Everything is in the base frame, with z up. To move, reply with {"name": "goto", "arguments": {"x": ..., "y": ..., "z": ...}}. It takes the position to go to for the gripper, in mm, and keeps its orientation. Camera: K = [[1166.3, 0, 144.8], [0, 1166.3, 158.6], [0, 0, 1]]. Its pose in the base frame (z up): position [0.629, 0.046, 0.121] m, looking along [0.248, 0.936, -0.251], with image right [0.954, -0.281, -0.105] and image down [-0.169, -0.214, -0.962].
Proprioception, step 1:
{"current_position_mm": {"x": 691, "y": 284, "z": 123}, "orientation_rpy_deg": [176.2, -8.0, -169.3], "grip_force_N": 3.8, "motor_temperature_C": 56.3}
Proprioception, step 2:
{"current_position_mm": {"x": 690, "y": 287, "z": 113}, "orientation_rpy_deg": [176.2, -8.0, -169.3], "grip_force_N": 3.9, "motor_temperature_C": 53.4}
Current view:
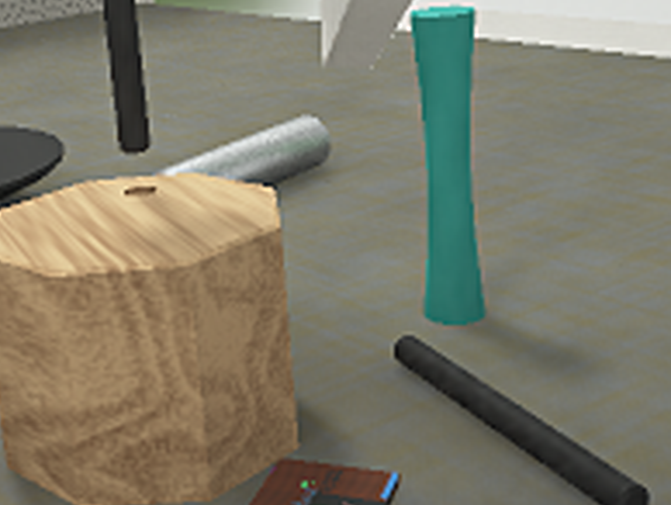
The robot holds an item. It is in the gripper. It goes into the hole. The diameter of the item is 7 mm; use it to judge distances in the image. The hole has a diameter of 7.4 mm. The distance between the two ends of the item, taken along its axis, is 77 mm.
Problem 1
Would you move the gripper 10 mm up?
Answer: {"name": "goto", "arguments": {"x": 690, "y": 287, "z": 123}}
